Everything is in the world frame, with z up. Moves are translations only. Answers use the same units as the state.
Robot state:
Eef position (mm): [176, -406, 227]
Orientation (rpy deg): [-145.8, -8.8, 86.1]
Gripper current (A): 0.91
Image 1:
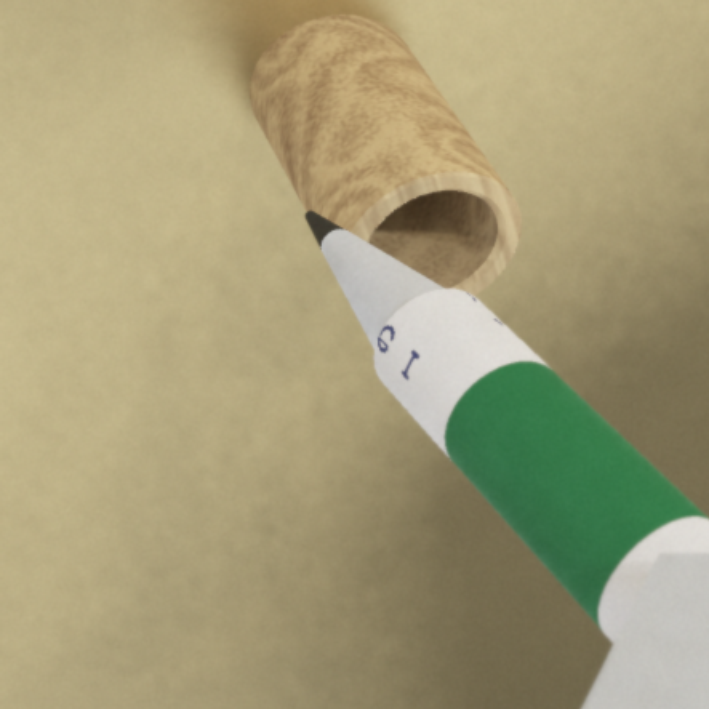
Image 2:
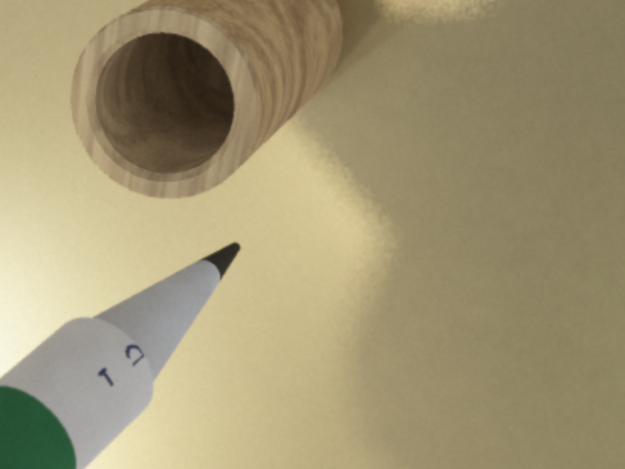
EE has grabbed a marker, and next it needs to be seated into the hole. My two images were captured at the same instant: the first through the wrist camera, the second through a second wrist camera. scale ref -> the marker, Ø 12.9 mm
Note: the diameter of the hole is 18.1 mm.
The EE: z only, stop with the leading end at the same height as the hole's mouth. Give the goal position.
[176, -406, 225]
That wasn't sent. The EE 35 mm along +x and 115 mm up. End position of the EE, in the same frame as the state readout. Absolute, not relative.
[211, -406, 342]
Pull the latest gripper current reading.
0.91 A
